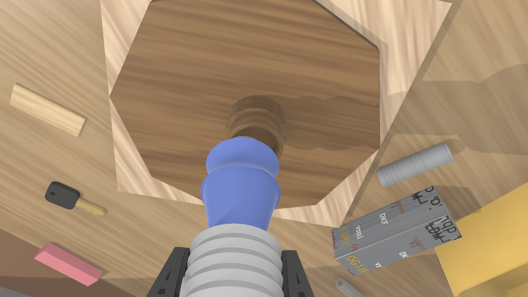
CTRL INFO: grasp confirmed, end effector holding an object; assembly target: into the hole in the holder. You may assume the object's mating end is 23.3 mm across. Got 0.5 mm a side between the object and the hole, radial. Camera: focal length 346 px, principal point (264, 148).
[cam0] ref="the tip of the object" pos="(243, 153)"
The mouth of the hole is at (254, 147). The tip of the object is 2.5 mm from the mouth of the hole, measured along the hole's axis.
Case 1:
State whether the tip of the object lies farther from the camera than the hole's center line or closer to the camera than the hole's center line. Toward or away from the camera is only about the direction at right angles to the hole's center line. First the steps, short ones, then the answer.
Tip at (243, 153), hole at (254, 147)
Gap along the axis ≈ 2.5 mm
Pushed straight in, it lands at (244, 150)
Its miss has a component of 4.0 px farther from the camera
Scale that way ≈ 1.51 px/mm
Offset = 4.0 / 1.51 = 2.6 mm
Final answer: farther

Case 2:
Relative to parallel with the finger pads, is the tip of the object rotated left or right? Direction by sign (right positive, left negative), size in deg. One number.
0
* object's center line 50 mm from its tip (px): (238, 229)
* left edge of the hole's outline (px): (231, 144)
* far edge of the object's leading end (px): (241, 169)
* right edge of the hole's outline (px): (277, 150)
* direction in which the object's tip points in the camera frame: [0.00, -0.61, 0.79]
